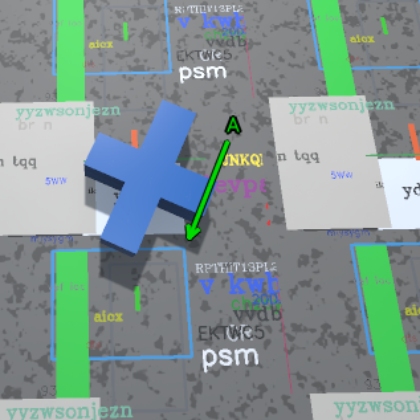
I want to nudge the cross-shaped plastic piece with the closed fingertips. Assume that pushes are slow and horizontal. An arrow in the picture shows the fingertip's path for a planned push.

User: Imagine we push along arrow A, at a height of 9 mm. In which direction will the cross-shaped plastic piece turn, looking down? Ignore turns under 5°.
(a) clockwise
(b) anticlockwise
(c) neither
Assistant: a
